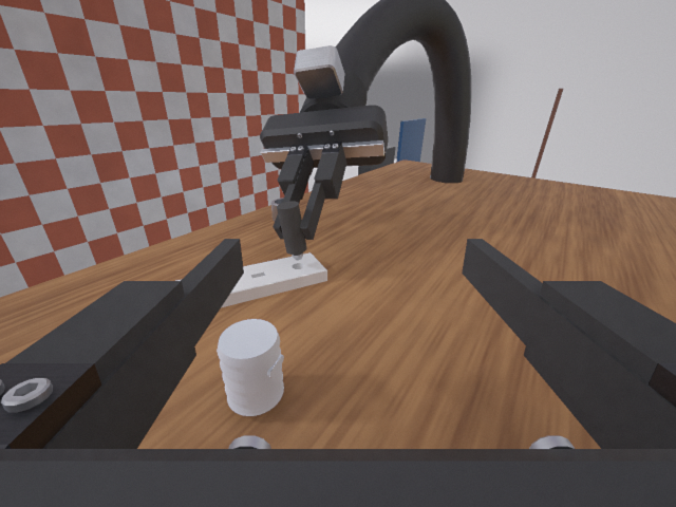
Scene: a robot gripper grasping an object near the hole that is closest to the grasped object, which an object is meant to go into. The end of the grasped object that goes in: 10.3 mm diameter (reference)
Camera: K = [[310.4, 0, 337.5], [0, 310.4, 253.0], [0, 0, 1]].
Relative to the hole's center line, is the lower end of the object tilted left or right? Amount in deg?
right, 8.1°
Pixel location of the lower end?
[298, 258]
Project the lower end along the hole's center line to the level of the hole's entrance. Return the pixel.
[298, 266]
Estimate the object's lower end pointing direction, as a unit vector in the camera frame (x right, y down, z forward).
[0.12, 0.87, 0.48]
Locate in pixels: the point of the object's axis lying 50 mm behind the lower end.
[287, 205]
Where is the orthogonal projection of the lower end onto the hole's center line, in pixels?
[298, 258]
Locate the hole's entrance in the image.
[298, 266]
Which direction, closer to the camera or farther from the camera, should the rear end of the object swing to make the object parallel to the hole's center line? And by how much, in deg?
farther, 0.7°
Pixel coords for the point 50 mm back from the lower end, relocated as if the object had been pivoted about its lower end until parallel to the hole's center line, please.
[296, 204]
